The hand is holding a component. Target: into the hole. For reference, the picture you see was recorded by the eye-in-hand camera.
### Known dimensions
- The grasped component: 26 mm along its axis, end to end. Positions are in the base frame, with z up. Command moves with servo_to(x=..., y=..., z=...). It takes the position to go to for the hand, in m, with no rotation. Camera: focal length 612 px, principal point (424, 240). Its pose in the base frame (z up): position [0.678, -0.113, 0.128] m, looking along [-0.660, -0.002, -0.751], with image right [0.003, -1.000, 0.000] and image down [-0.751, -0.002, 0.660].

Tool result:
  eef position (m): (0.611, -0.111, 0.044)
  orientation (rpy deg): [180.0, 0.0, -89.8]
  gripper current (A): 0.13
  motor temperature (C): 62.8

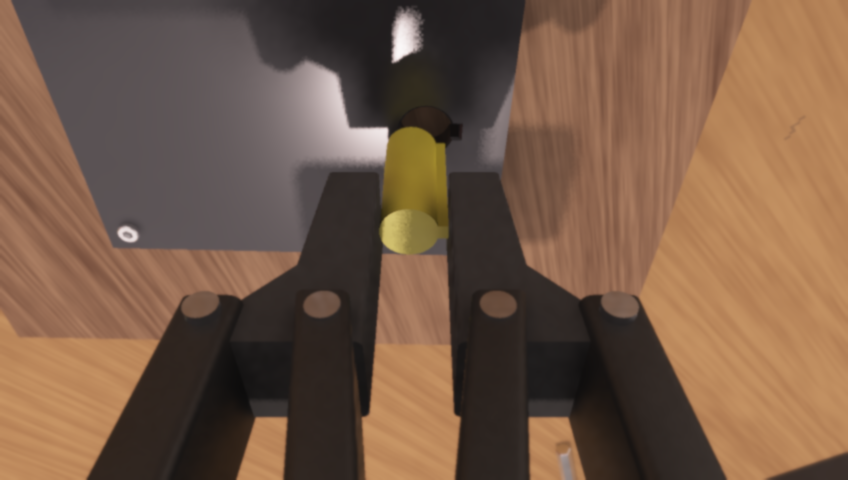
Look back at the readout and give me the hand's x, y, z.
(0.611, -0.111, 0.044)
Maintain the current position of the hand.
servo_to(x=0.611, y=-0.111, z=0.044)
